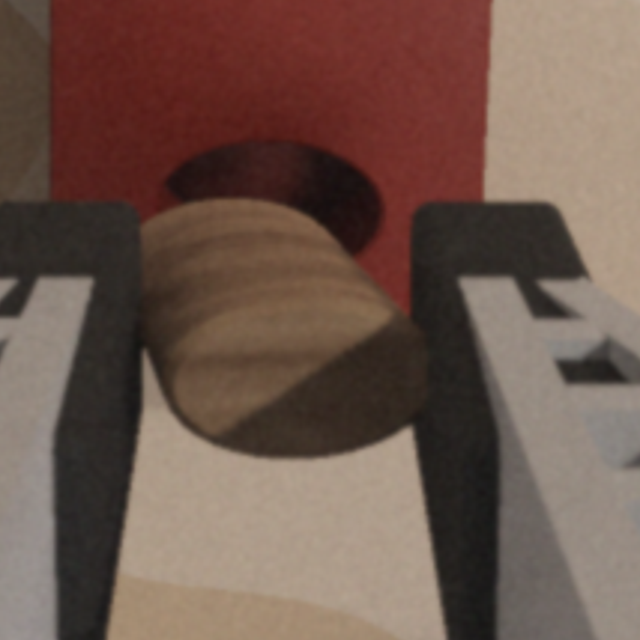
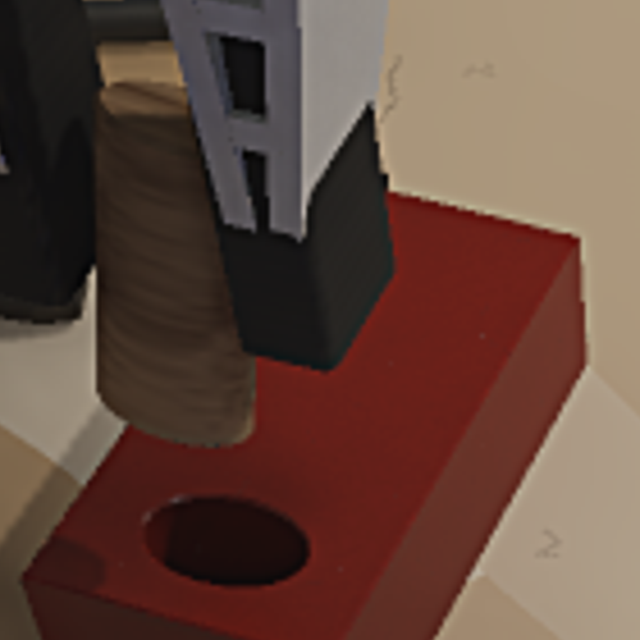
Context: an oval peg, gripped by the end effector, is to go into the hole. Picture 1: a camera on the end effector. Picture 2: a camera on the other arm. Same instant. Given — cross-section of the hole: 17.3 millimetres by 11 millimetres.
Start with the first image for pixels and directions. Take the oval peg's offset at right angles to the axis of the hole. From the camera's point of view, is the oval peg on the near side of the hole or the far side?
The near side.

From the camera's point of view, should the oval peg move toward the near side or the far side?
Toward the far side.

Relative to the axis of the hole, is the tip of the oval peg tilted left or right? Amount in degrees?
8 degrees left

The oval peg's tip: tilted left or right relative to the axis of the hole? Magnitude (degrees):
8 degrees left

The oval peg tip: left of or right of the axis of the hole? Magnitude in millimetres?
2.9 mm left

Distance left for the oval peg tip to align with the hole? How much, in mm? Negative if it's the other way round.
-2.9

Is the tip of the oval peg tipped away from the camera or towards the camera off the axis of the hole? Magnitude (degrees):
7 degrees away

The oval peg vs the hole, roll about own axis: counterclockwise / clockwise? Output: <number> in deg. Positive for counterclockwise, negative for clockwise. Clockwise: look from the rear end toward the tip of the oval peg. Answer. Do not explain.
1

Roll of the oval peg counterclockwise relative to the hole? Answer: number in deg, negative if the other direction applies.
1
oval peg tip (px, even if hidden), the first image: (226, 262)
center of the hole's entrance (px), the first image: (268, 212)
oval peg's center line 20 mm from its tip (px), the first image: (268, 326)
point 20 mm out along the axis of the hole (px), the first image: (267, 298)
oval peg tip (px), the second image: (175, 412)
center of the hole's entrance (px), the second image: (224, 539)
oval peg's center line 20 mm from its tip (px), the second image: (178, 242)
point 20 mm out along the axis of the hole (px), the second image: (189, 394)
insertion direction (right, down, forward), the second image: [-0.01, 0.60, 0.80]
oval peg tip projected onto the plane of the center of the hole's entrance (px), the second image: (203, 524)
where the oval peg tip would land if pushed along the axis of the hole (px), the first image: (230, 197)
